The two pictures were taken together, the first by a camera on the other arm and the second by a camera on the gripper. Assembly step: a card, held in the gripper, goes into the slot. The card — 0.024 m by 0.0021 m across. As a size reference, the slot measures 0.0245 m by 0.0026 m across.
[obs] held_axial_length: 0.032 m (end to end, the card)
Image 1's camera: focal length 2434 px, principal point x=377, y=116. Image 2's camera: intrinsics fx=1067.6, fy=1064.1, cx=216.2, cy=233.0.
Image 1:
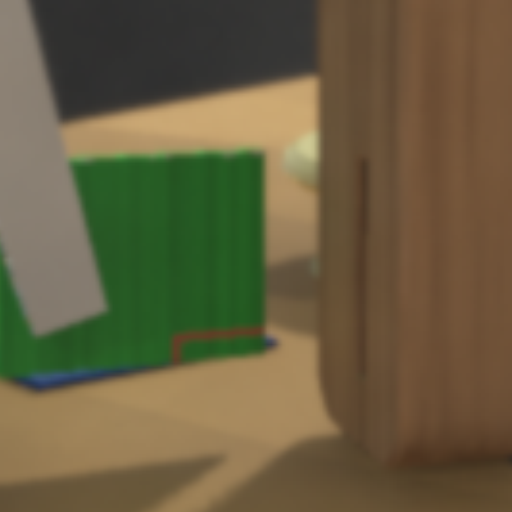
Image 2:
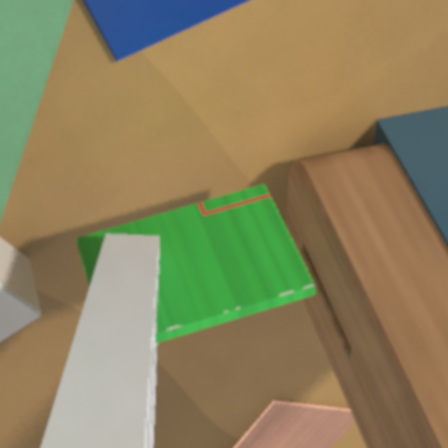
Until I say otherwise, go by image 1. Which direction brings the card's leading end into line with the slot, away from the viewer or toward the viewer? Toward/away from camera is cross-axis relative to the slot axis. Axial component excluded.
Toward
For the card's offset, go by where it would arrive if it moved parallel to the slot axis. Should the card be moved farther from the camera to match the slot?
No
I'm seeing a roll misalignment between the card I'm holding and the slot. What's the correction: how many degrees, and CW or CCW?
2.7° CW
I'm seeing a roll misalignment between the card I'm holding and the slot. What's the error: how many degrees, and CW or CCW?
2.7° CCW
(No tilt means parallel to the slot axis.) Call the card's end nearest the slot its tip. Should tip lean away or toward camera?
toward
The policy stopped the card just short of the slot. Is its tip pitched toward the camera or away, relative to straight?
Its tip is pitched away from the camera.
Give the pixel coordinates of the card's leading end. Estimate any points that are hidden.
x=262, y=251
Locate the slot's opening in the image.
x=361, y=268
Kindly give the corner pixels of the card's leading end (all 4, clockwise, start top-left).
x=258, y=148, x=265, y=150, x=265, y=355, x=258, y=352
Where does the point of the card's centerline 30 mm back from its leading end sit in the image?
x=12, y=269
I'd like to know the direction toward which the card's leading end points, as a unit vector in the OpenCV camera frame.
[0.90, -0.04, 0.43]
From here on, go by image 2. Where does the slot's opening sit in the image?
x=324, y=295
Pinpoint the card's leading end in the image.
x=289, y=236
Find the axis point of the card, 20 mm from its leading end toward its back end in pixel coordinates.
x=166, y=272
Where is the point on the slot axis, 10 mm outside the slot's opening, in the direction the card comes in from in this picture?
x=267, y=308
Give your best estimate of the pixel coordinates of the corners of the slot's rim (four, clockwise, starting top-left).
x=301, y=239, x=350, y=347, x=348, y=356, x=300, y=249
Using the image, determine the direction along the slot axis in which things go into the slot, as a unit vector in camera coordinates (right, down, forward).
[0.96, -0.20, 0.18]
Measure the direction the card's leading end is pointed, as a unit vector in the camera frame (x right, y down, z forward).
[0.95, -0.28, 0.12]
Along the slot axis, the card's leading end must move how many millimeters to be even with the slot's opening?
6.6 mm
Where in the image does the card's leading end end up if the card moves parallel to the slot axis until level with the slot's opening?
x=329, y=228
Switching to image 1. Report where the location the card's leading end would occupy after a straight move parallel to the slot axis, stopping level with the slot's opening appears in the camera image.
x=316, y=248
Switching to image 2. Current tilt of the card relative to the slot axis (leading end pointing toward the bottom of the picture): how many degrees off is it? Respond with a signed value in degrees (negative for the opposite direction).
-4.6
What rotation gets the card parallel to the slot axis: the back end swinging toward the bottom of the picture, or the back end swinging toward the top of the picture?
Up
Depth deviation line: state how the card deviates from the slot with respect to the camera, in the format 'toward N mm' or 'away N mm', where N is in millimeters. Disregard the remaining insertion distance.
toward 11.5 mm
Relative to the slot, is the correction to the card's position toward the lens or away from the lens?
Away from the lens
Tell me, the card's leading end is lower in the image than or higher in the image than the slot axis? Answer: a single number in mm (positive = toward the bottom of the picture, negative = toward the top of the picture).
-10.6
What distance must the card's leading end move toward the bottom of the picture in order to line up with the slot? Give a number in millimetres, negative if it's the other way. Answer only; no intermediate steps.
10.6
